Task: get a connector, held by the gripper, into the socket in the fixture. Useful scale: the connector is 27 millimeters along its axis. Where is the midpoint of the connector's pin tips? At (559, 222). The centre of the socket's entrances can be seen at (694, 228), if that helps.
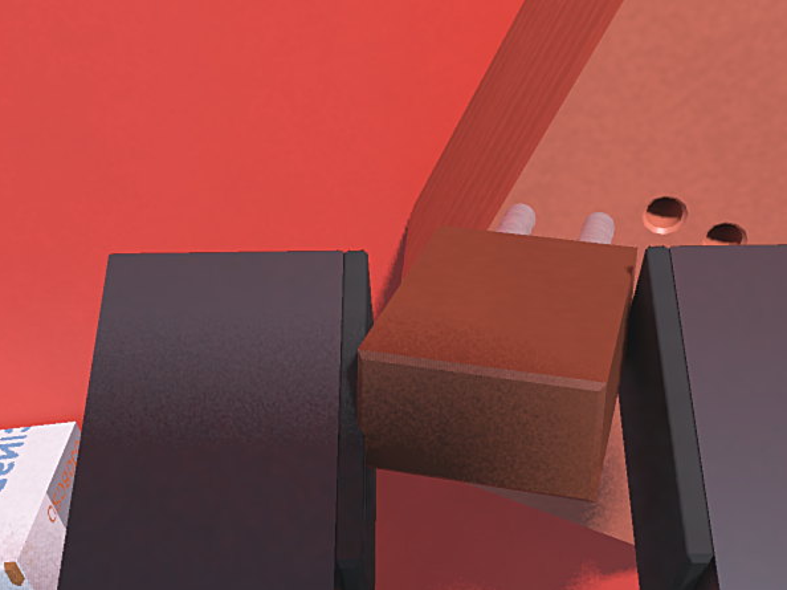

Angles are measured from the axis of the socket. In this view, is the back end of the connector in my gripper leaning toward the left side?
Yes
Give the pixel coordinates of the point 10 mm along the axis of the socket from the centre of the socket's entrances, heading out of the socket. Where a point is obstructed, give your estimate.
(712, 311)
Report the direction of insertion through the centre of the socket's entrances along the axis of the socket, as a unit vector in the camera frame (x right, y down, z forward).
[0.05, -0.59, 0.81]
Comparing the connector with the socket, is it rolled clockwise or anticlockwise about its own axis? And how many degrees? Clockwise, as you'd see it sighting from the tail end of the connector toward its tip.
Anticlockwise, 25 degrees
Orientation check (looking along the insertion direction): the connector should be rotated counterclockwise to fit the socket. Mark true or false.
False
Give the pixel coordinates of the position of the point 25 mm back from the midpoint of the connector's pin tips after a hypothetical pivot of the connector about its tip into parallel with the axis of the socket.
(574, 511)
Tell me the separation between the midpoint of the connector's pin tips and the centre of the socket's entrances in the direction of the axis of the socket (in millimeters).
10 mm
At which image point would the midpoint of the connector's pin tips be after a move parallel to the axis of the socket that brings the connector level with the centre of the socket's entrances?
(555, 145)
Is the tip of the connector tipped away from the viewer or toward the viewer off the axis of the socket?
Away
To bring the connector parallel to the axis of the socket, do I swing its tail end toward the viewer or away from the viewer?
Away
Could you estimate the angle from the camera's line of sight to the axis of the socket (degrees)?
35 degrees
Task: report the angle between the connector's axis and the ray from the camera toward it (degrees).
21 degrees
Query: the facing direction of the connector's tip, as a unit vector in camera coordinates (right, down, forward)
[0.23, -0.38, 0.90]
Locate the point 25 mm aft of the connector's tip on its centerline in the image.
(484, 406)
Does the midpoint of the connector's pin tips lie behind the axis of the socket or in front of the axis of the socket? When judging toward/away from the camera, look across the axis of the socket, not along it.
In front
